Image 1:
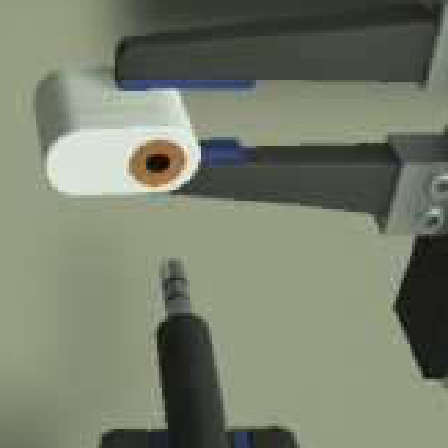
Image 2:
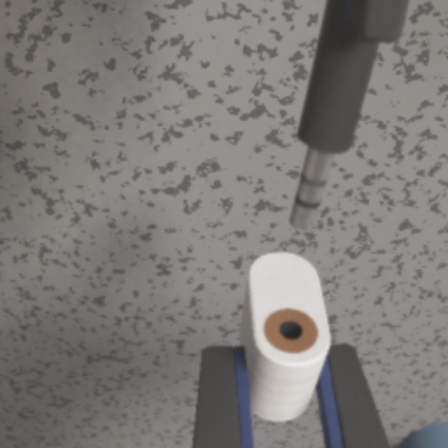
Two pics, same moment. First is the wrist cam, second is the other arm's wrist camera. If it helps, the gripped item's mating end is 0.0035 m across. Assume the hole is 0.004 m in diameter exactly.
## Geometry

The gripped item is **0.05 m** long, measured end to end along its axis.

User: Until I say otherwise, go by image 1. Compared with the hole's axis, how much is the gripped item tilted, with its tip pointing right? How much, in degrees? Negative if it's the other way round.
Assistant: 4
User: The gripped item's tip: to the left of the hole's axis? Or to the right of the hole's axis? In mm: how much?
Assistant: left, 2.2 mm
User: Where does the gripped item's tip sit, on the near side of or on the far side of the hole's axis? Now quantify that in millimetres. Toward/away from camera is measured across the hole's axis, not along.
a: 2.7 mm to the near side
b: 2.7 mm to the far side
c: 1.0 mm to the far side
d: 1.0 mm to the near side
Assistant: c
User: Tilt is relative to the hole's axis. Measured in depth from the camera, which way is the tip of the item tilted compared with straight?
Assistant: Away from the camera
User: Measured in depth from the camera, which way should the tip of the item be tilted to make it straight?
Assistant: Toward the camera
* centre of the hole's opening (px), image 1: [157, 163]
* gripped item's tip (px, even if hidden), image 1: [172, 267]
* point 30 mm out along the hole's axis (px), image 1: [197, 299]
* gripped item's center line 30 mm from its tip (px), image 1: [195, 424]
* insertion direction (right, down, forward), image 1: [-0.06, -0.68, 0.73]
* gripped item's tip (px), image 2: [300, 225]
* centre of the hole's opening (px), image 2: [290, 330]
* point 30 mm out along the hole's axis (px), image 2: [324, 189]
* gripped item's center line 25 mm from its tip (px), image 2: [344, 59]
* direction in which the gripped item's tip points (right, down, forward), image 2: [-0.09, 0.75, 0.66]
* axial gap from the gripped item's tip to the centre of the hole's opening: 21.8 mm
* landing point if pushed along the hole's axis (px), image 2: [279, 321]
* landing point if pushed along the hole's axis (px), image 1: [145, 171]
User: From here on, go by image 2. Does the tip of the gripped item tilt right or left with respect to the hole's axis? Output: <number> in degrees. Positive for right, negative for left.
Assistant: -3
